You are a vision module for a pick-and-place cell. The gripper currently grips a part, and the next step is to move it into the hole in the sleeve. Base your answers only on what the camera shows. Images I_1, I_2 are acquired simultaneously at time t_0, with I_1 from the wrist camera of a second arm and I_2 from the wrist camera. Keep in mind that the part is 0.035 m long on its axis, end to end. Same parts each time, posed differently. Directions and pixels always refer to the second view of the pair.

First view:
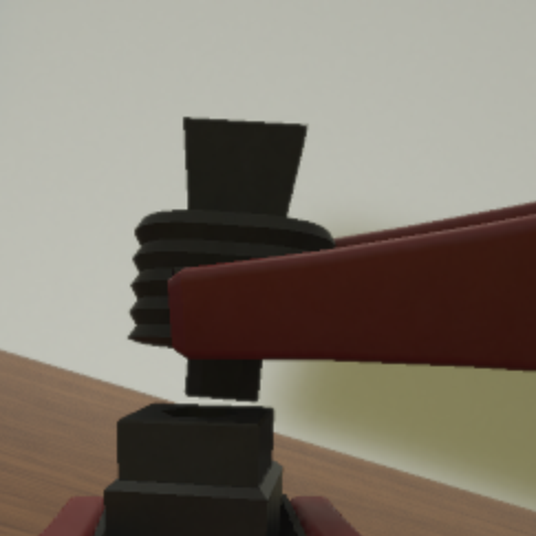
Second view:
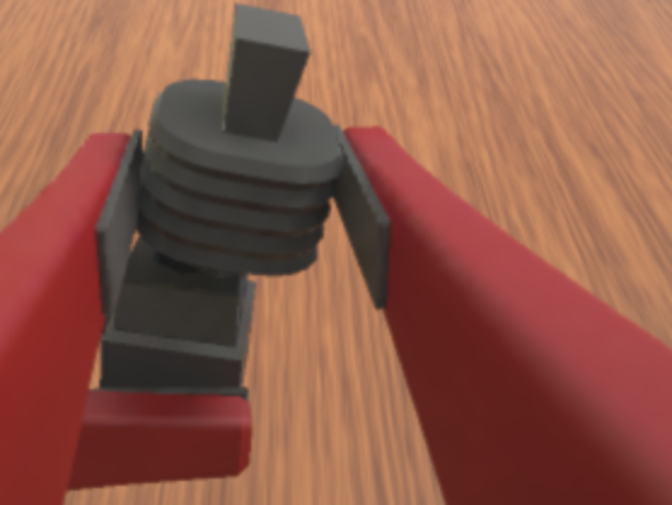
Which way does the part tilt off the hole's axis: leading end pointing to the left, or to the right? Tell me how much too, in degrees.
Left, 6.8 degrees

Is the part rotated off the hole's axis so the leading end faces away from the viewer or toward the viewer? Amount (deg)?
Away, 4.0 degrees

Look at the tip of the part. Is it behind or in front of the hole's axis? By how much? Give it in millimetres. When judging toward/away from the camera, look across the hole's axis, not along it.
In front, 2.6 mm

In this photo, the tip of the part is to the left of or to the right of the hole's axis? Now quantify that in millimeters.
Right, 4.2 mm
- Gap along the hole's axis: 1.3 mm

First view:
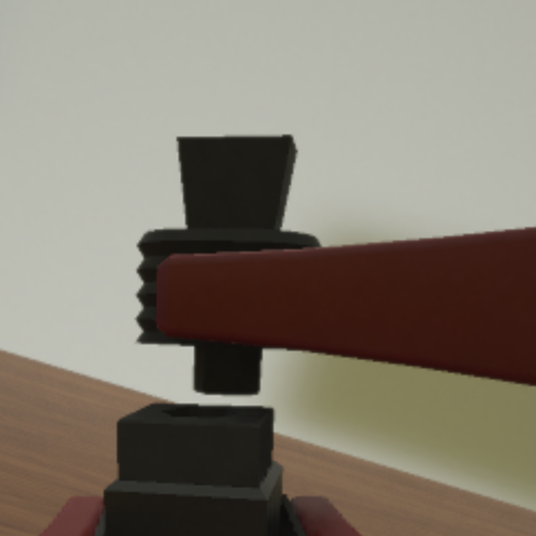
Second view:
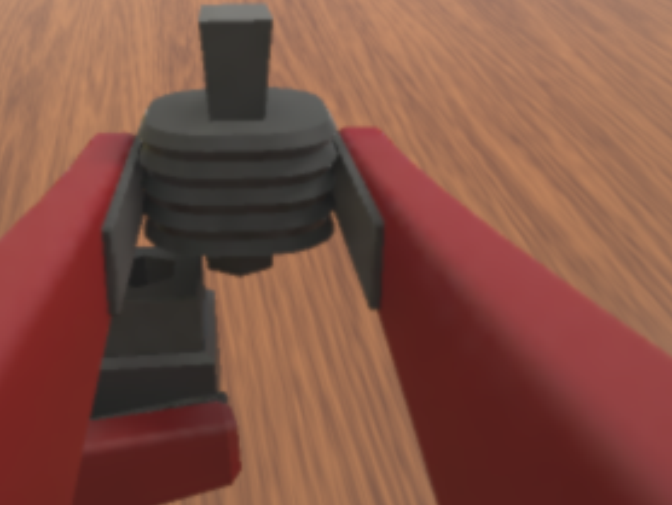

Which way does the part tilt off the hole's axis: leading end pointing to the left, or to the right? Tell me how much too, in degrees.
Left, 2.2 degrees

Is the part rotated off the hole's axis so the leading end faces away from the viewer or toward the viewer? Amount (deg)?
Away, 1.6 degrees

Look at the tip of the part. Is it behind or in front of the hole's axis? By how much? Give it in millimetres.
In front, 2.0 mm

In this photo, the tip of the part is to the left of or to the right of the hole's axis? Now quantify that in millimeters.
Right, 14.1 mm
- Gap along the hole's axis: 1.0 mm

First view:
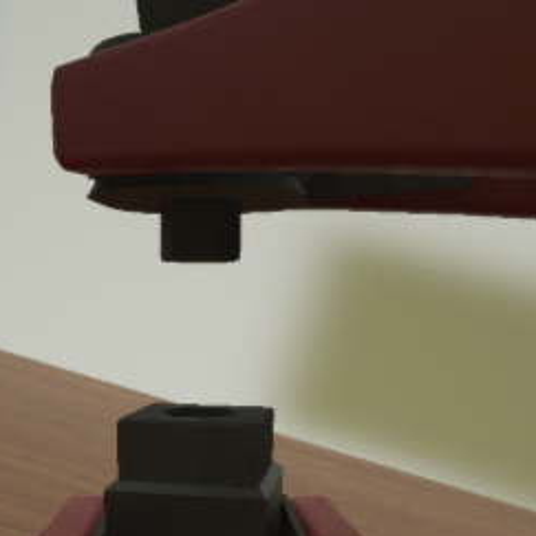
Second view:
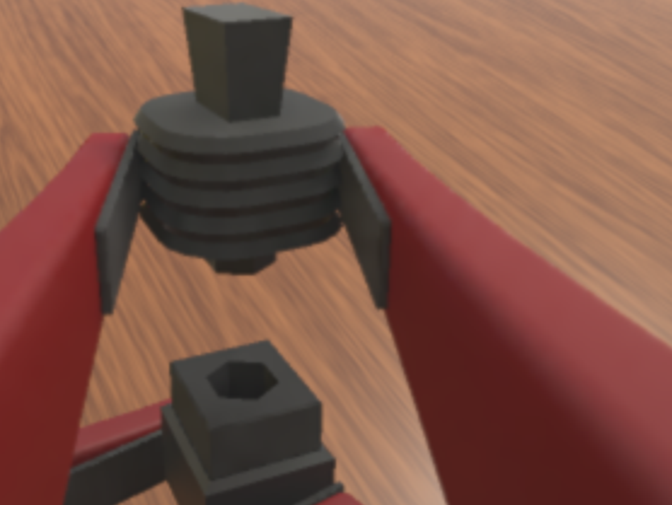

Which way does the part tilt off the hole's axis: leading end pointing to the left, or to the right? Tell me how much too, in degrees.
Right, 0.1 degrees

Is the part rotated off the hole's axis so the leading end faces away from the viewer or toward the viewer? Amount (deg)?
Away, 0.1 degrees

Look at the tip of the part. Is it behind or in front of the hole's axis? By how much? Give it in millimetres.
Behind, 0.2 mm

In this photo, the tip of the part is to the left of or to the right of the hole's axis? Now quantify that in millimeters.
Left, 0.1 mm
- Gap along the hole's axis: 19.5 mm
